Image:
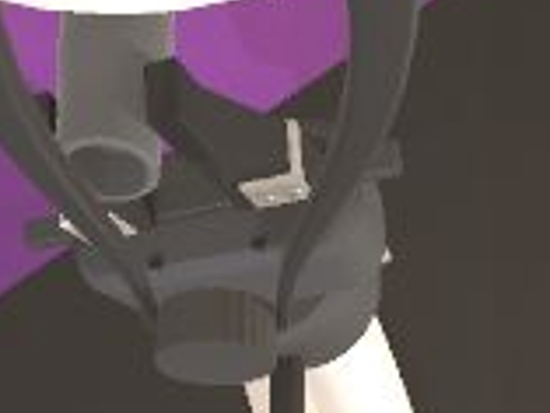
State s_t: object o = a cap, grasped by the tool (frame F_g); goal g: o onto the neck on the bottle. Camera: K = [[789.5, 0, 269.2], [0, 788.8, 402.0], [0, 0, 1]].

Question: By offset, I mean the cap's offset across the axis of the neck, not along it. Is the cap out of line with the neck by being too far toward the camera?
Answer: No

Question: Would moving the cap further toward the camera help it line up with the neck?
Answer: Yes

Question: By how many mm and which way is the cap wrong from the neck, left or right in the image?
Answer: 28.2 mm right

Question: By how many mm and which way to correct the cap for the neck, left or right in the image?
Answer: 28.2 mm left
